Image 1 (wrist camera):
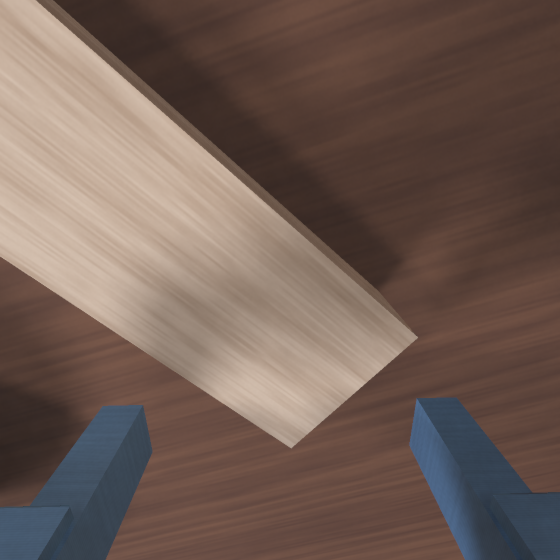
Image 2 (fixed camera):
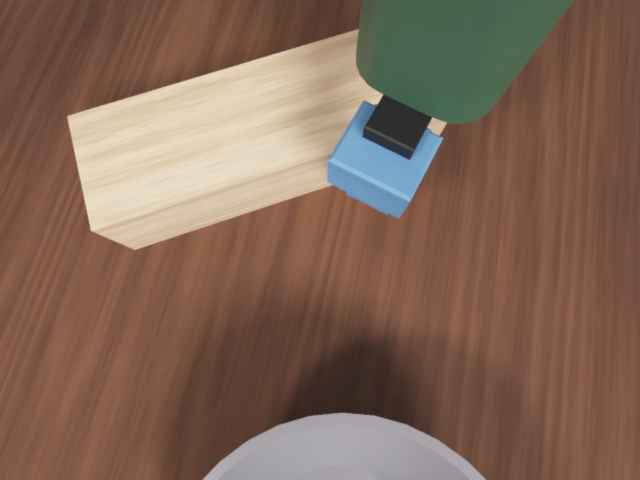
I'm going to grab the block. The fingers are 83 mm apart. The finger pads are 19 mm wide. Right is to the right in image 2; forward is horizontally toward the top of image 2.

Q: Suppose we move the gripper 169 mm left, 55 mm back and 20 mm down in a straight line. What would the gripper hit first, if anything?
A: The block
